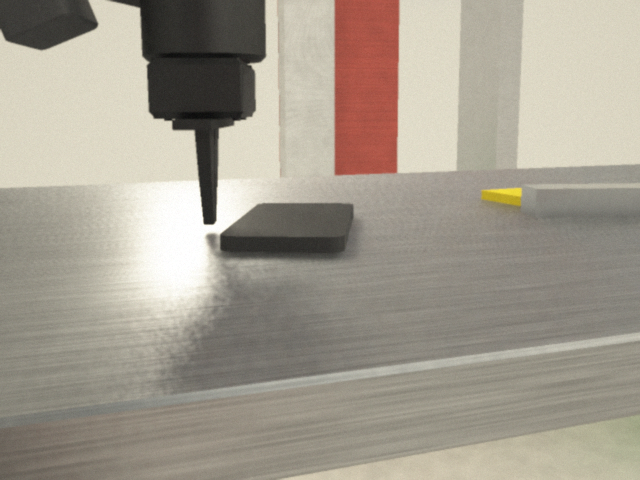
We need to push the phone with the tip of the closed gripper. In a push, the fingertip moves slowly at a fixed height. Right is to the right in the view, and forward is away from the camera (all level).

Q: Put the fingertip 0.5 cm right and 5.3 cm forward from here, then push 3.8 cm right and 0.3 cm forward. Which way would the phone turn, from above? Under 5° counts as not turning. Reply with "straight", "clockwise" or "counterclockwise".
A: clockwise
